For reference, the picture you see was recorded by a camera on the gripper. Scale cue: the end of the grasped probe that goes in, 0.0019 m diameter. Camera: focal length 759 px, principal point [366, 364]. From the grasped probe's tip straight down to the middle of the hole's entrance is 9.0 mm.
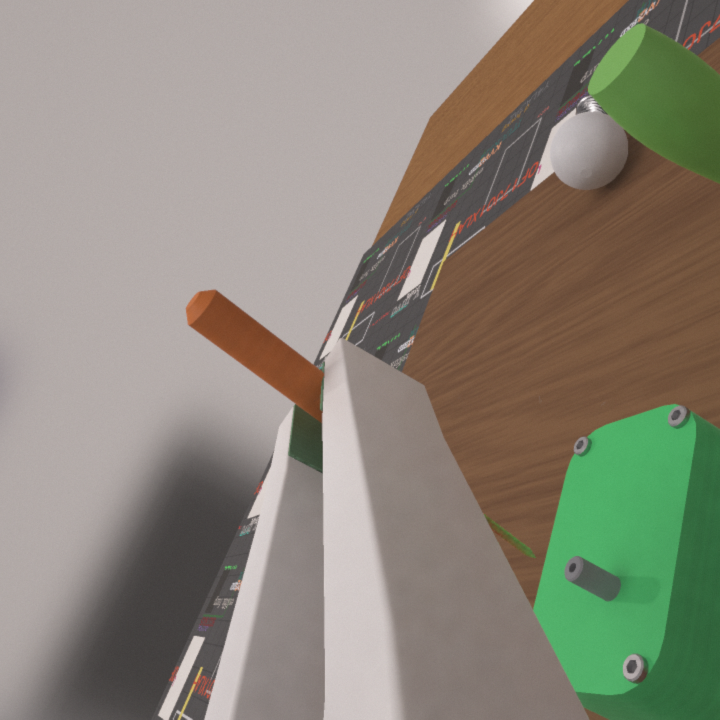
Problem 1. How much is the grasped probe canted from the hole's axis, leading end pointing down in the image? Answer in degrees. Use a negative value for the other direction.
7

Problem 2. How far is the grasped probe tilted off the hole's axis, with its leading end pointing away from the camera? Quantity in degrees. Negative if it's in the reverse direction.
9
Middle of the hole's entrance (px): [572, 567]
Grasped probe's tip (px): [535, 557]
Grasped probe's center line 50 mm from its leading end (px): [371, 434]
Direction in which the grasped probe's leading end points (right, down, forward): [0.72, 0.58, 0.38]
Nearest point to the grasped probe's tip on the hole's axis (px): [540, 550]
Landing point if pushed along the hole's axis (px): [567, 574]
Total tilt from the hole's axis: 11°
